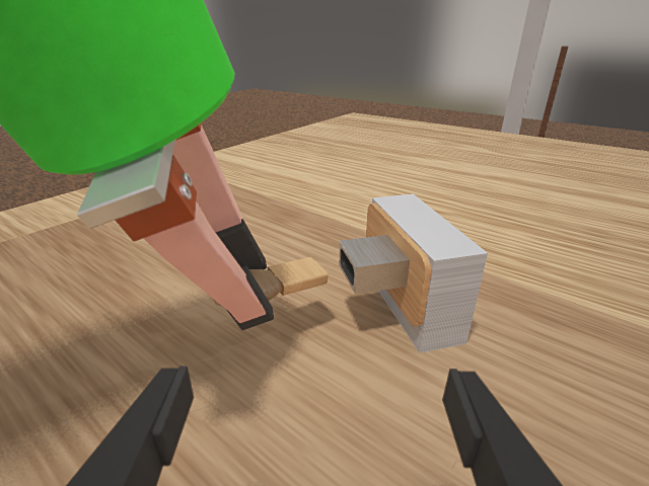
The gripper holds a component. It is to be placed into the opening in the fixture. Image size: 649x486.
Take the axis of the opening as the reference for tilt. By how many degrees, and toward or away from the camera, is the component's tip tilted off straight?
17 degrees, away from the camera.

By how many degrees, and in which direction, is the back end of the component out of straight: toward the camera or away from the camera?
17°, toward the camera

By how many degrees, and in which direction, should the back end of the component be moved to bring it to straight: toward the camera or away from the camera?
17°, away from the camera

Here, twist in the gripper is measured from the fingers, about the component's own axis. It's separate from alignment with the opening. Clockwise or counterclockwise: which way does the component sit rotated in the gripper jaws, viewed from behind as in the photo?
Counterclockwise

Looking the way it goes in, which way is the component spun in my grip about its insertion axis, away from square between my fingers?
Counterclockwise

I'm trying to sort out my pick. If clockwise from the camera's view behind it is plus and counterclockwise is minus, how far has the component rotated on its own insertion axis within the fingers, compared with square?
-12°

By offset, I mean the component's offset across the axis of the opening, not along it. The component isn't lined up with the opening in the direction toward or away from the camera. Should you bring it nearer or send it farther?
Nearer

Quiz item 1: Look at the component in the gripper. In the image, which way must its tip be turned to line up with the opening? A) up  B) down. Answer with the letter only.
B

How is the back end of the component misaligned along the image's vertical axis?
Tilted down
